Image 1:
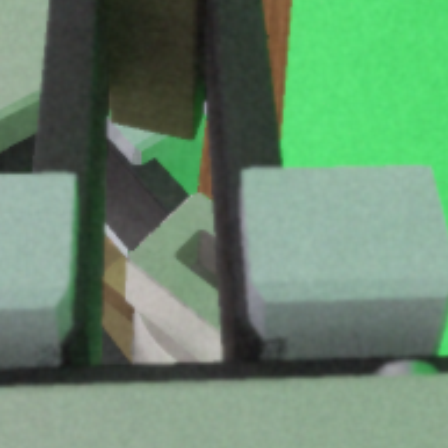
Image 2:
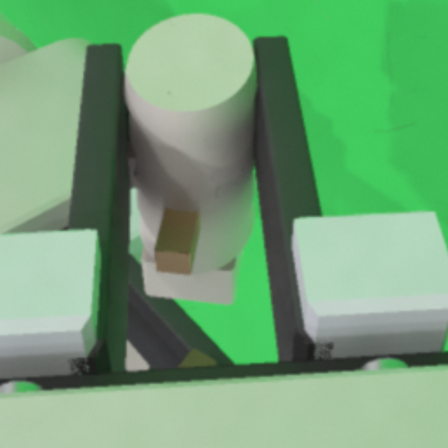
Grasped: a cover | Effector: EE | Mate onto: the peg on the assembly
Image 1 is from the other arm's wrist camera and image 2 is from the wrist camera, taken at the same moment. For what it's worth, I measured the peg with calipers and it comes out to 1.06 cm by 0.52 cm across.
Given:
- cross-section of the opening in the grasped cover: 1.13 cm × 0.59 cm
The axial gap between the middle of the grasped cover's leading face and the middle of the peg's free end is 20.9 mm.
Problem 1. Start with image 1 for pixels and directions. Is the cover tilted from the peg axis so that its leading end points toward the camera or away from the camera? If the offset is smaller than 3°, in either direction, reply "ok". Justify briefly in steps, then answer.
Leading end at (220, 266)
20 mm back along its center line: (208, 348)
If it were straight, that would be at (217, 351)
The difference has a component of 2.1 px away from the camera
At about 6.61 px/mm, that's 2.1 / 6.61 = 0.3 mm
Its back end leans asin(0.3 / 20) = 1° that way, so its leading end points toward the camera
So: ok
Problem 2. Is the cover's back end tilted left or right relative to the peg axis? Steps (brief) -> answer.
Leading end at (220, 266)
20 mm back along its center line: (208, 348)
If it were straight, that would be at (217, 351)
The difference has a component of 9.3 px left
At about 7.19 px/mm, that's 9.3 / 7.19 = 1.3 mm
Its back end leans asin(1.3 / 20) = 4° that way, so its leading end points right
So: Left
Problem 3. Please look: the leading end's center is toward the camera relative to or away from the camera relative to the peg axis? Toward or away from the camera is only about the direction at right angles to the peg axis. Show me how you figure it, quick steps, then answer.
Image 1: leading end at (220, 266), peg at (157, 116)
Image 2: leading end at (199, 250), peg at (188, 376)
Let g be the gap along the axis, d the offset away from image 1's camera, and s the offset to the right in image 1
s ≈ 8.0 mm
In image 1 it looks 19.2 mm out along the axis: 0.66 g - 0.75 d + 0.03 s = 19.2
In image 2 it looks 1.6 mm across the axis (right is positive): 0.65 d + 0.76 s = 1.6
Solving: g = 20.9 mm, d = -6.9 mm
So: Toward
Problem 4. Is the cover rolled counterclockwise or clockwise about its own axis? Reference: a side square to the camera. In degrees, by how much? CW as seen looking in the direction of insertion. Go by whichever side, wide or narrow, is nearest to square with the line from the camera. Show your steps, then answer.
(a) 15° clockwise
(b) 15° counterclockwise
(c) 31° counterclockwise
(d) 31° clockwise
Across its leading end, its midline runs from (161, 221) to (283, 314)
Square to the camera, that would run from (143, 253) to (298, 280)
So it's rolled about 31° counterclockwise
So: c
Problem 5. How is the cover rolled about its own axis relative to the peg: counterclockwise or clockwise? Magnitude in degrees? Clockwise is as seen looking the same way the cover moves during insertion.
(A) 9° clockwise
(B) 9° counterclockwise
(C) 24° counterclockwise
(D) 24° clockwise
C
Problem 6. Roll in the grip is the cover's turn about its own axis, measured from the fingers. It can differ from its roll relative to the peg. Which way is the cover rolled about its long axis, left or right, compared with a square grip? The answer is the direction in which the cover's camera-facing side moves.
Right
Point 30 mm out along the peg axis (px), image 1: (160, 262)
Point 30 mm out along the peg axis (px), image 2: (189, 263)
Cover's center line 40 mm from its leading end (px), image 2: (191, 71)
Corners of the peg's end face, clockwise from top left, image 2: (193, 347), (217, 361), (183, 408), (158, 392)
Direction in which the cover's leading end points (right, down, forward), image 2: [0.01, 0.77, 0.64]
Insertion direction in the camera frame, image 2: [-0.03, 0.80, 0.59]
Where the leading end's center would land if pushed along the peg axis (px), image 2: (197, 326)
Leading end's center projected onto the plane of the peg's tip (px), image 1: (224, 160)
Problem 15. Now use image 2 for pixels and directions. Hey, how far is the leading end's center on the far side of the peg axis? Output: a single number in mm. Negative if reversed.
10.3
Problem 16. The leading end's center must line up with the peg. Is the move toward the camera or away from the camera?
Toward
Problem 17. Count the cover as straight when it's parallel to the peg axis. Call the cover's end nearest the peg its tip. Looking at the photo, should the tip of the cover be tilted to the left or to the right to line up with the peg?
To the left.
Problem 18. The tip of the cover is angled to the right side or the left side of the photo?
It is angled to the right side.
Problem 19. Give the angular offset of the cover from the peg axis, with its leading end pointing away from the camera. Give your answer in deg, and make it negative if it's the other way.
3
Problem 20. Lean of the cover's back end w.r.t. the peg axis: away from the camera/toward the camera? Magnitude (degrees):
Toward, 3°
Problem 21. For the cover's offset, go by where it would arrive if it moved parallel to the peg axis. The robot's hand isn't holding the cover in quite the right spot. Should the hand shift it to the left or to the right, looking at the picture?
It should shift it to the left.
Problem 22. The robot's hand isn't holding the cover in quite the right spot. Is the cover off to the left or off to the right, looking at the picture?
It's off to the right.
